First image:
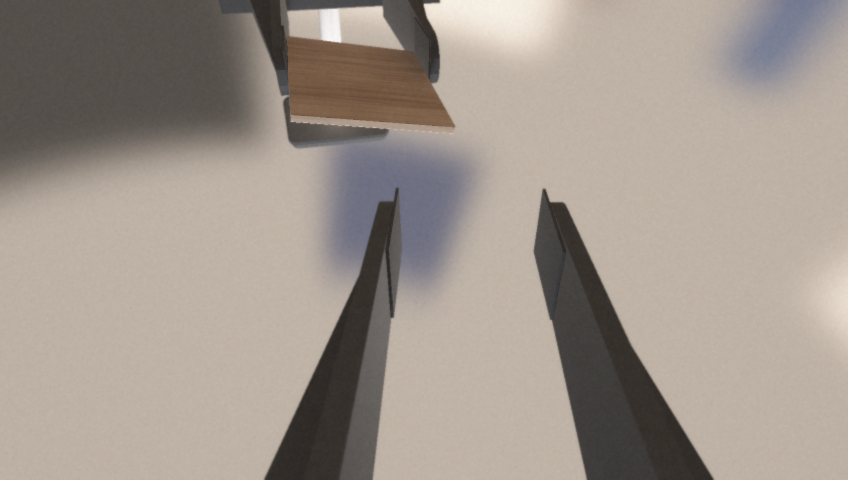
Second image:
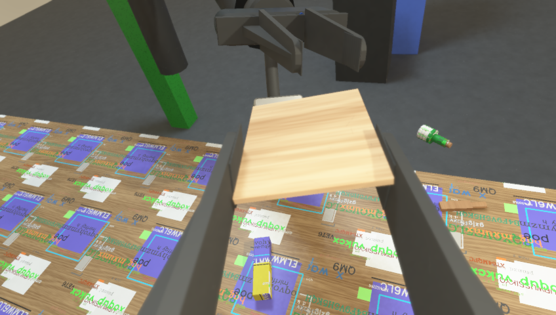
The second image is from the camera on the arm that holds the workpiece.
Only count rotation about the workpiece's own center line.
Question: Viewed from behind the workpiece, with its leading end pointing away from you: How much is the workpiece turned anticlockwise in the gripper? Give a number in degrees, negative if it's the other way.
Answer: 11

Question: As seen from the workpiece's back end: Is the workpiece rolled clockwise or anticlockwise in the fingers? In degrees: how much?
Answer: anticlockwise, 11 degrees

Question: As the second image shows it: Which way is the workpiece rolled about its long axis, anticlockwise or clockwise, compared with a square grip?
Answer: anticlockwise
